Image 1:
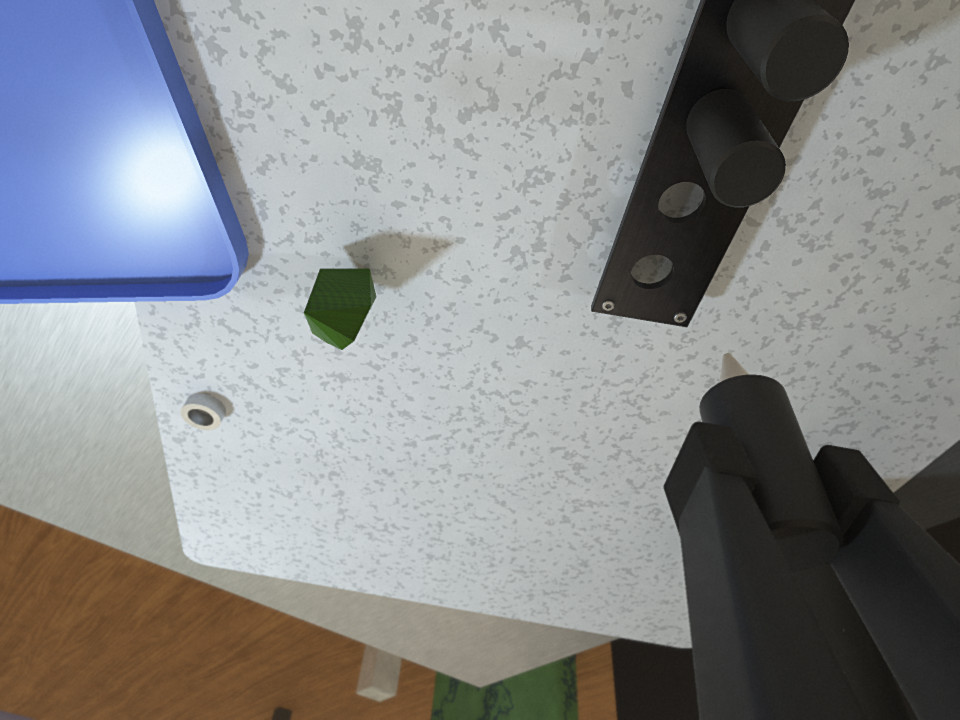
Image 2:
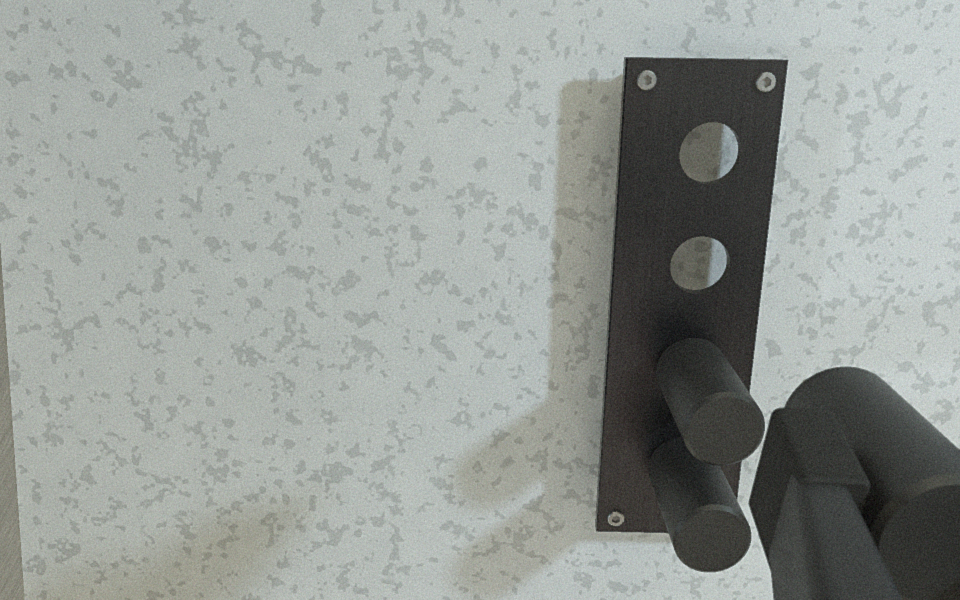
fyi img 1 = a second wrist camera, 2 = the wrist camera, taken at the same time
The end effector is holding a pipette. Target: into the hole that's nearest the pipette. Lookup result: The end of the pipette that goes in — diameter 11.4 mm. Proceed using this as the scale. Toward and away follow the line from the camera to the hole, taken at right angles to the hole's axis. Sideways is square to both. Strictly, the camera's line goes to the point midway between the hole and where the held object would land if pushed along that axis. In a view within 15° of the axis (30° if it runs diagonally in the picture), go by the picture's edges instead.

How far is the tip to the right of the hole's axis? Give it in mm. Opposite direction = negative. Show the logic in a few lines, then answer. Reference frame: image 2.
Tip at (807, 383), hole at (700, 265)
Gap along the axis ≈ 81.6 mm
Pushed straight in, it lands at (708, 267)
Its miss has a component of 8.4 px to the right
Scale that way ≈ 3.66 px/mm
Offset = 8.4 / 3.66 = 2.3 mm
So: 2.3

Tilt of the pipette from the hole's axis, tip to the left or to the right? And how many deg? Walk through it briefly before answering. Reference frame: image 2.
Tip at (807, 383)
50 mm back along its center line: (929, 524)
If it were straight, that would be at (929, 527)
The difference has a component of 0.9 px to the left
At about 7.44 px/mm, that's 0.9 / 7.44 = 0.1 mm
Its back end leans asin(0.1 / 50) = 0° that way
So: 0°

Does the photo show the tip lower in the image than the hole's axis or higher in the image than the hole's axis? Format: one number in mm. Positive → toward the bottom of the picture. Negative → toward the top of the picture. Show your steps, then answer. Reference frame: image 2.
Tip at (807, 383), hole at (700, 265)
Gap along the axis ≈ 81.6 mm
Pushed straight in, it lands at (708, 267)
Its miss has a component of 2.1 px toward the bottom of the picture
Scale that way ≈ 3.53 px/mm
Offset = 2.1 / 3.53 = 0.6 mm
So: 0.6
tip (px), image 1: (727, 356)
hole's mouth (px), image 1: (681, 203)
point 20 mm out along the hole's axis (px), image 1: (692, 233)
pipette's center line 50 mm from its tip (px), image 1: (781, 526)
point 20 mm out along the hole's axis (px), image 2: (717, 286)
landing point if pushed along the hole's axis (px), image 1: (676, 200)

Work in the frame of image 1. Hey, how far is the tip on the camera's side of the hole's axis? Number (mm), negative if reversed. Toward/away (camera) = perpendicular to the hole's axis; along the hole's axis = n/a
1.8
